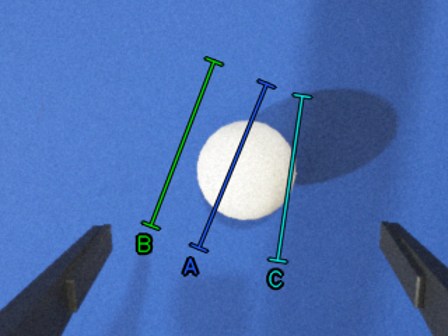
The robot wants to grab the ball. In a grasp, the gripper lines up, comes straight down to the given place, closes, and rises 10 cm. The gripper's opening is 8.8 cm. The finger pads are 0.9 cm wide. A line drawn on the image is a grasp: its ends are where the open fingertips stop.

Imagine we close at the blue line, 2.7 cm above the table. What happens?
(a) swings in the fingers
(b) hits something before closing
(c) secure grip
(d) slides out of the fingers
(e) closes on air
c
